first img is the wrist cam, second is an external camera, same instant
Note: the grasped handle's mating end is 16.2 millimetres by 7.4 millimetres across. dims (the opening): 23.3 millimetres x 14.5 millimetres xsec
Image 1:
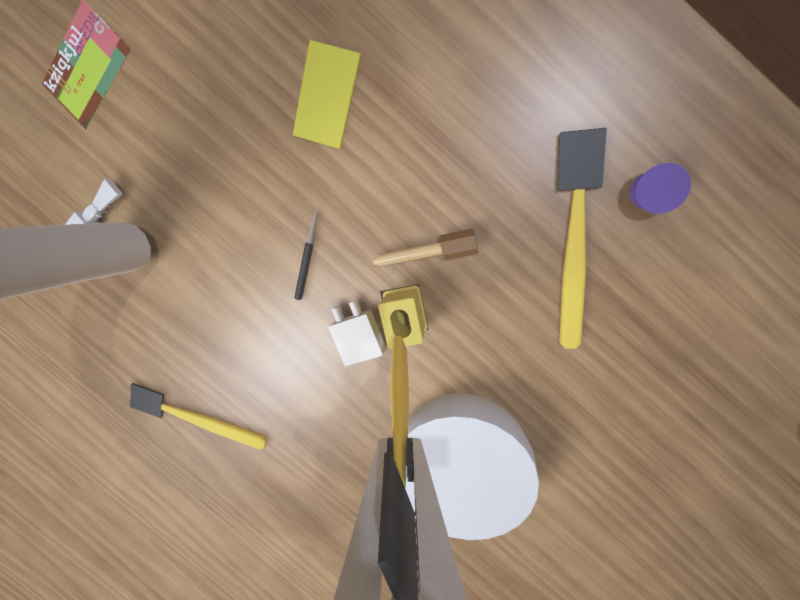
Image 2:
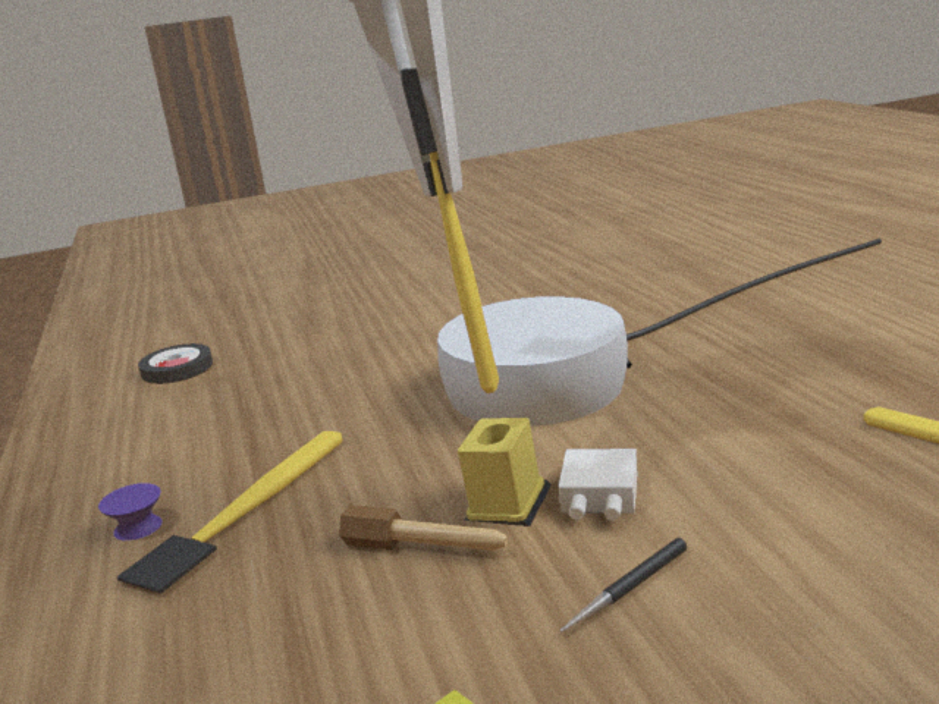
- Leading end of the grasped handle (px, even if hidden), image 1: (400, 343)
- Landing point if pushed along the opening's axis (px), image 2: (498, 426)

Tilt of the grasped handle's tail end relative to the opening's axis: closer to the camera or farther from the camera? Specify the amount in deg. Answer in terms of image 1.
Farther, 2°
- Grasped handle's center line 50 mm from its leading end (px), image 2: (469, 296)
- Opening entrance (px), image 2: (493, 434)
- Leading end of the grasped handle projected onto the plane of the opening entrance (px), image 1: (402, 334)

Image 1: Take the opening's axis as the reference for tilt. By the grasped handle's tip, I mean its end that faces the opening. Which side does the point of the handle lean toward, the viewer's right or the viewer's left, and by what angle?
The viewer's left, 7°

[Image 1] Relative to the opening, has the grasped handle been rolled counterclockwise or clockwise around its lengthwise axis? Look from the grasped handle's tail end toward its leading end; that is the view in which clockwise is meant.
Counterclockwise
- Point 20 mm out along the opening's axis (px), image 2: (486, 398)

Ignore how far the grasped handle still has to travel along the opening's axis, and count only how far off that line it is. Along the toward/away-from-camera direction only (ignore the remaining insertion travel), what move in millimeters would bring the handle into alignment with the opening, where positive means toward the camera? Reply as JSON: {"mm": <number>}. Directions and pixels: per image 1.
{"mm": 7}

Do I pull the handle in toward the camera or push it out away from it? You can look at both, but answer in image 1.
Pull it in toward the camera, 7 mm.
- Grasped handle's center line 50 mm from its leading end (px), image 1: (400, 380)

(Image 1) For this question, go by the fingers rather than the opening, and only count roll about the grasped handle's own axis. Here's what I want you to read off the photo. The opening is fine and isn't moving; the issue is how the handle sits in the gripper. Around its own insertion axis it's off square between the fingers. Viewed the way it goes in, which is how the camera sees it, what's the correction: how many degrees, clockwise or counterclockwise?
17 degrees clockwise

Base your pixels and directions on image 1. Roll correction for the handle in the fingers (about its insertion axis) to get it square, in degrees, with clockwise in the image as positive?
17°
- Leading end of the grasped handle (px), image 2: (491, 390)
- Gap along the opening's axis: 21 mm
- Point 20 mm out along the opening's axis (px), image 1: (397, 332)
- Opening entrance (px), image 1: (400, 324)
